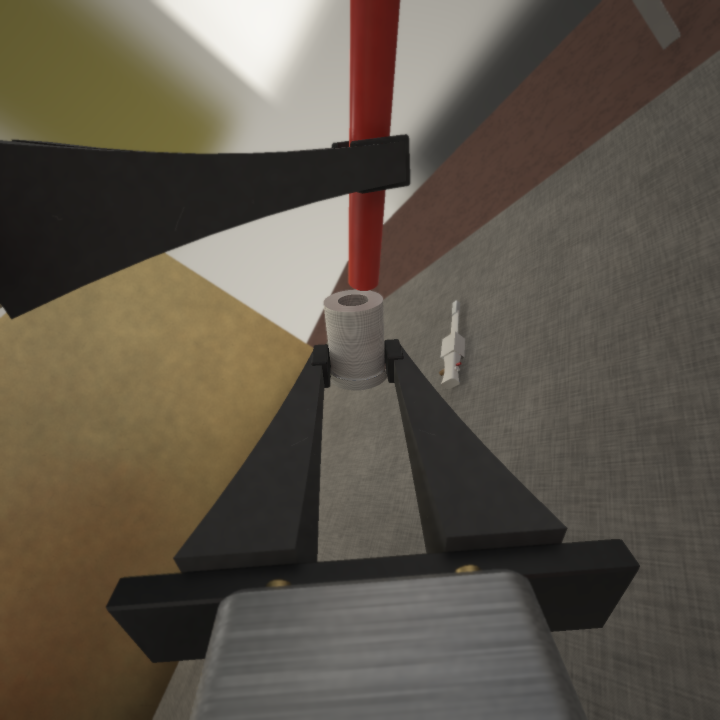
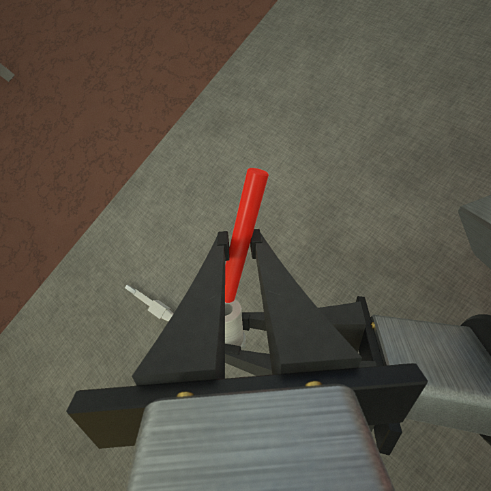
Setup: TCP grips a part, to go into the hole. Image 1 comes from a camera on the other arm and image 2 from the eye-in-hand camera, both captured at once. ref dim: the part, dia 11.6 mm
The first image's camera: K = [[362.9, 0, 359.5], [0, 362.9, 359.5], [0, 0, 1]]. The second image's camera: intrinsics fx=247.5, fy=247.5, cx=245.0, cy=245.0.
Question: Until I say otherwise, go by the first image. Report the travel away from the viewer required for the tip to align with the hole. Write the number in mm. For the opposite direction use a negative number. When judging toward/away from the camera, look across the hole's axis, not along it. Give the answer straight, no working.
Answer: 0.9
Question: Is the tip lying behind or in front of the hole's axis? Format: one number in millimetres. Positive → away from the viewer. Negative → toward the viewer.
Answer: -0.9
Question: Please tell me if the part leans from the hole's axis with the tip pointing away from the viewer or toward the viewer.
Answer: away
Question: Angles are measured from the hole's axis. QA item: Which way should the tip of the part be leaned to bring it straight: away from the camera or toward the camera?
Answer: The tip should be leaned 15.3° toward the camera.
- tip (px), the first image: x=363, y=283
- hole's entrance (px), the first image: x=353, y=300
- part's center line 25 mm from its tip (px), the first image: x=366, y=220
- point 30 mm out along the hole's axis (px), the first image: x=347, y=220
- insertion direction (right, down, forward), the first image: [0.06, 0.86, 0.51]
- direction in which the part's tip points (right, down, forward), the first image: [-0.03, 0.70, 0.72]
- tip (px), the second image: x=226, y=297
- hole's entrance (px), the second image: x=224, y=309
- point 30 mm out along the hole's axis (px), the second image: x=219, y=273
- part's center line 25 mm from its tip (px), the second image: x=233, y=268
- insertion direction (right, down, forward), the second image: [0.05, 0.87, 0.49]
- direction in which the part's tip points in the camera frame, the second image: [-0.23, 0.86, 0.47]
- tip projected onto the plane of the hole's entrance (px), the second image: x=227, y=305
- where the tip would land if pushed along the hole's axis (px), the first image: x=364, y=300
